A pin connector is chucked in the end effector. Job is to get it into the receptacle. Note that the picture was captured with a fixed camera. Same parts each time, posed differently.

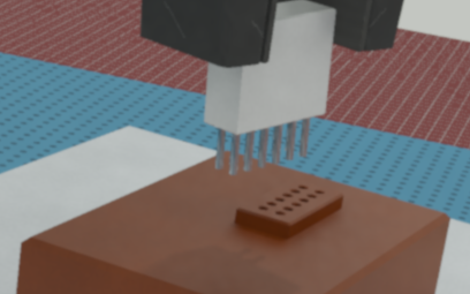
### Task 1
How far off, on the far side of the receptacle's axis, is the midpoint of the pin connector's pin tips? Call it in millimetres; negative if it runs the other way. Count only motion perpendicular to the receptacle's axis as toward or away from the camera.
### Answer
-19.0
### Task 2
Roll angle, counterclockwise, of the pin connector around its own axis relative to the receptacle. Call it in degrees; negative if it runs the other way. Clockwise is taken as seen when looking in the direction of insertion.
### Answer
-18
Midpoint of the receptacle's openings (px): (291, 199)
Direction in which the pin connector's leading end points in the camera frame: [-0.06, 0.91, 0.40]

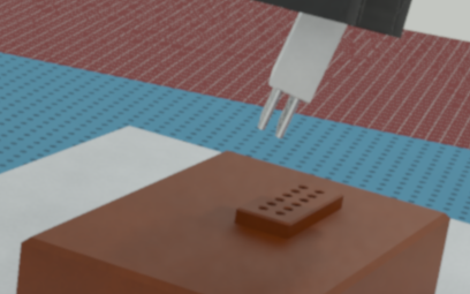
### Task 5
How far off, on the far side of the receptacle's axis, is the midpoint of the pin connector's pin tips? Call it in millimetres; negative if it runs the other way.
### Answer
-2.9
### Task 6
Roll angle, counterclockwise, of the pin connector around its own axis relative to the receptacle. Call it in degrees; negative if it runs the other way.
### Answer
22
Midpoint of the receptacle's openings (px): (291, 199)
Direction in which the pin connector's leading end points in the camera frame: [-0.41, 0.87, 0.27]

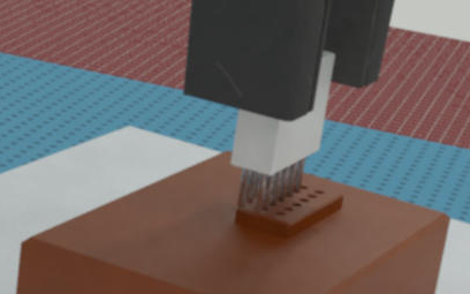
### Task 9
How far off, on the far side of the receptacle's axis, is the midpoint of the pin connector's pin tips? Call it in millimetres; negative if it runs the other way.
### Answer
-4.3
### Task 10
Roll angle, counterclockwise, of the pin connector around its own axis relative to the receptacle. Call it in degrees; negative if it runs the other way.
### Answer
1
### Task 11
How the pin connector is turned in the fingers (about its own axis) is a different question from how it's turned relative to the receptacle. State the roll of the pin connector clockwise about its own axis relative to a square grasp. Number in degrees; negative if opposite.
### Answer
0
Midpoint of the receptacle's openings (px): (291, 199)
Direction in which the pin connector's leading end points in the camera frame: [-0.13, 0.92, 0.38]

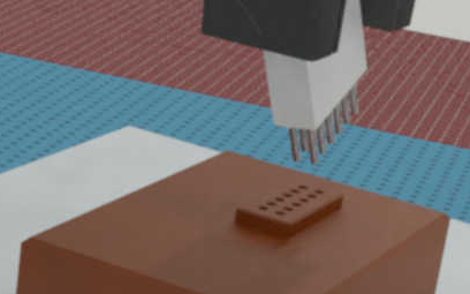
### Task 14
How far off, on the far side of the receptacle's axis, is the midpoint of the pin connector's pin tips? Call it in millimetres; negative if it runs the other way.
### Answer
-8.4
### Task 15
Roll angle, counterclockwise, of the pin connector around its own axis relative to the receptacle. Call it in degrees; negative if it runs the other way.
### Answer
0
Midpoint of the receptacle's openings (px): (291, 199)
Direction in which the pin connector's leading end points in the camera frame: [0.16, 0.81, 0.57]

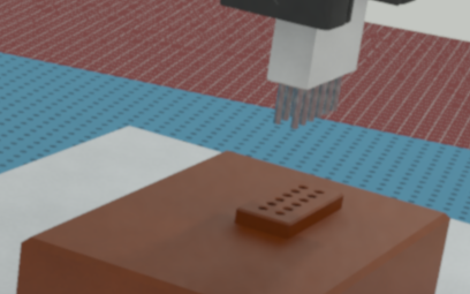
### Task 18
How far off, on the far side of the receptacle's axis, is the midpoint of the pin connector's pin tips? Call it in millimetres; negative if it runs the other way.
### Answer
0.0
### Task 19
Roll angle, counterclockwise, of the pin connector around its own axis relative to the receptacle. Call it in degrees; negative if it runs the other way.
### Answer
0
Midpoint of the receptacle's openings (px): (291, 199)
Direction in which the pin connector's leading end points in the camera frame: [-0.13, 0.92, 0.38]

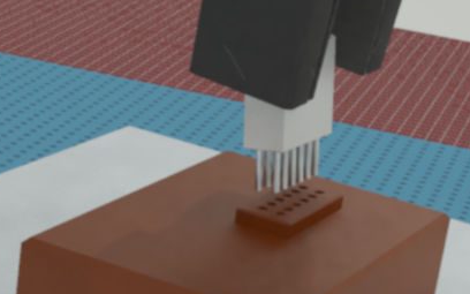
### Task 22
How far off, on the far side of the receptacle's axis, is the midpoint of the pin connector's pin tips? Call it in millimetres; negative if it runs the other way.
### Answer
2.7
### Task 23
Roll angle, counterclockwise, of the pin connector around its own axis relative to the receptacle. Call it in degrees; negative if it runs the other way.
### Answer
0
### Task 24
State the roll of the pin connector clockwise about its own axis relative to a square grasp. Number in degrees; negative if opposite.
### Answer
0
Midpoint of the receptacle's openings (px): (291, 199)
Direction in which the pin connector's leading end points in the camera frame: [-0.01, 0.96, 0.29]

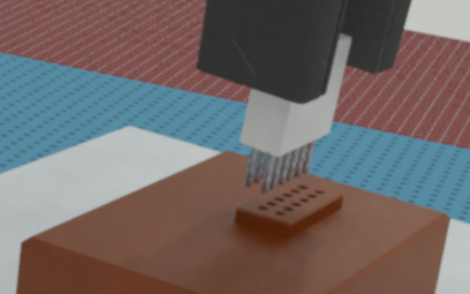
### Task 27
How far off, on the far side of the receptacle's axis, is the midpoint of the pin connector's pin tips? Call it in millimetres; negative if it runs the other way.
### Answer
-5.0
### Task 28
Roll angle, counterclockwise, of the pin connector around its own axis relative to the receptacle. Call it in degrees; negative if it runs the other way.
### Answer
0
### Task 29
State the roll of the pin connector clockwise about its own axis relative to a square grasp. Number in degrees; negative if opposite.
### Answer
0
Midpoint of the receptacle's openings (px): (291, 199)
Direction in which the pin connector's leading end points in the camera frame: [-0.18, 0.90, 0.40]

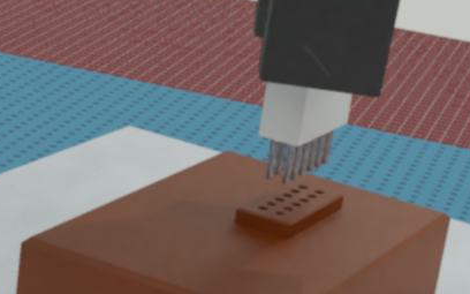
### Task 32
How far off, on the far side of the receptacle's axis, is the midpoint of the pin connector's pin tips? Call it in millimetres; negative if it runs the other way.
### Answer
0.0
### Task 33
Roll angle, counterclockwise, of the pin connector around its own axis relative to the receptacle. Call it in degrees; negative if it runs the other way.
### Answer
0
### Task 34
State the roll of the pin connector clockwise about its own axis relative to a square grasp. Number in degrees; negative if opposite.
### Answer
28
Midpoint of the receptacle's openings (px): (291, 199)
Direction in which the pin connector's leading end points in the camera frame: [-0.13, 0.92, 0.38]
